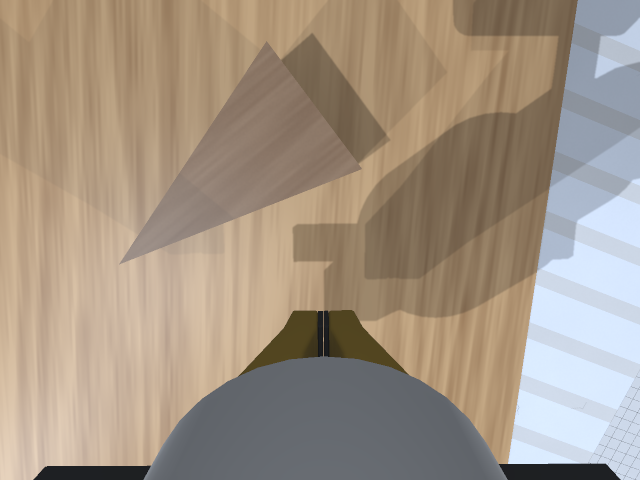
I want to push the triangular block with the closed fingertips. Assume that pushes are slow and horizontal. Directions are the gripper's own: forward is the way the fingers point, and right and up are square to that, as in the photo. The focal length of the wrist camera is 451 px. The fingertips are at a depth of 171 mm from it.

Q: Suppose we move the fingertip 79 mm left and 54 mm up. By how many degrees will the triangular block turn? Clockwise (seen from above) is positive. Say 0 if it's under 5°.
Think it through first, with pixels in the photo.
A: The push goes from [323, 340] to [102, 200].
In the photo, it goes mostly left.
The center of mass is at [254, 161]. Projected to the push's height, it's at [249, 161].
The push's line passes below the center of mass.
Pushing left, below the center of mass, turns it clockwise.
Answer: 32
